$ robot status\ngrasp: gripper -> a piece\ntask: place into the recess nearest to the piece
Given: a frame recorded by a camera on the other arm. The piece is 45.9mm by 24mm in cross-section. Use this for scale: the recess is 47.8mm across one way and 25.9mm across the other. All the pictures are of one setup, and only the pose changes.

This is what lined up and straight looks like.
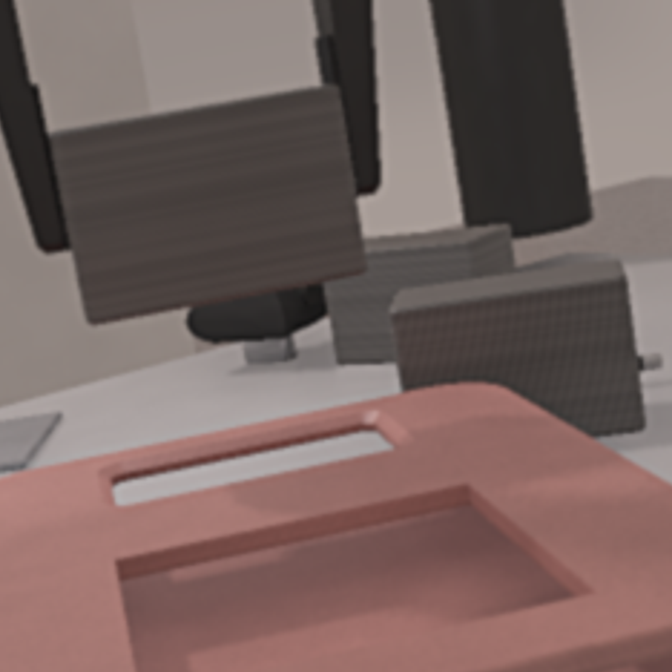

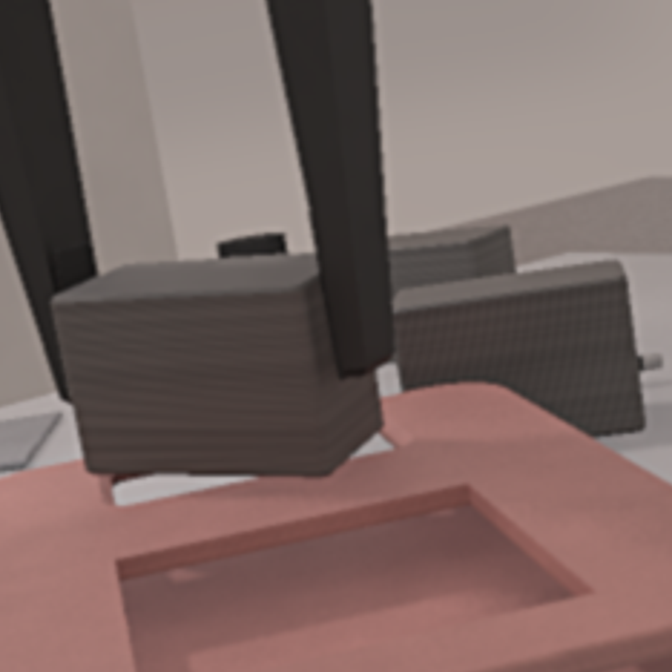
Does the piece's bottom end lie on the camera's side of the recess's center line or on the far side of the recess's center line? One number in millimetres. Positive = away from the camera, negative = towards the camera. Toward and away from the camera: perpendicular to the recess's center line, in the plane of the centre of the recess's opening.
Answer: -3.8
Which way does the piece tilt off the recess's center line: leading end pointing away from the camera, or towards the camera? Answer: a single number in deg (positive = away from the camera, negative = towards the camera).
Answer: 4
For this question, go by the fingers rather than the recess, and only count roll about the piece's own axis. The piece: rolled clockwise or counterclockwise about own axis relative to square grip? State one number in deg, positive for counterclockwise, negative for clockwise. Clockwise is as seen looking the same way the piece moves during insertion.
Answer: 0
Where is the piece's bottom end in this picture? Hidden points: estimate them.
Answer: [235, 451]
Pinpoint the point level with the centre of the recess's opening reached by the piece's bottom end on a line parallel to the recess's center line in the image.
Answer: [237, 463]

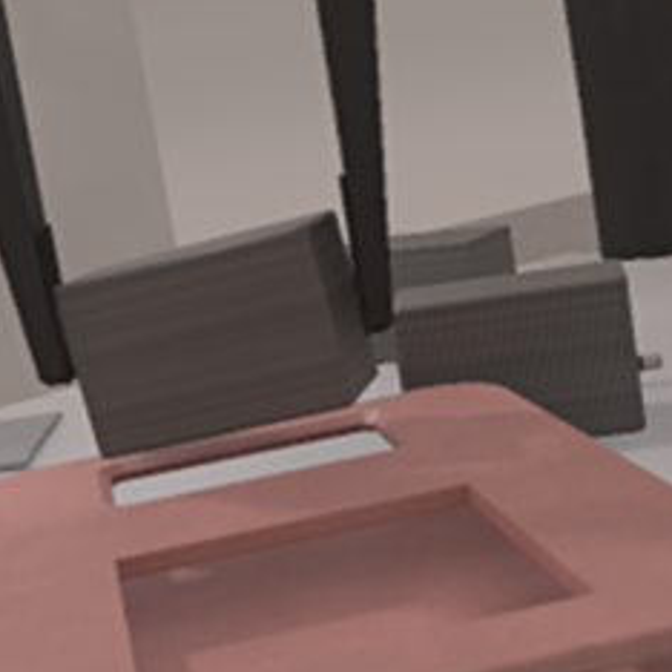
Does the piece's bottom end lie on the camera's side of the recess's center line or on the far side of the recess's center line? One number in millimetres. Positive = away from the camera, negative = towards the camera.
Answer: 6.4
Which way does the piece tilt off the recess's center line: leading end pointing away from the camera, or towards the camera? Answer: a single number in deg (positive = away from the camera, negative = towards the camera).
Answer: -2
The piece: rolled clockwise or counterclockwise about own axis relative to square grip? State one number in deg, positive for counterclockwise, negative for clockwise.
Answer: -14
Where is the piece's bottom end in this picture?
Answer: [242, 417]
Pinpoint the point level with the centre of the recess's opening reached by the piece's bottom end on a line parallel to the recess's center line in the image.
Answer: [247, 447]
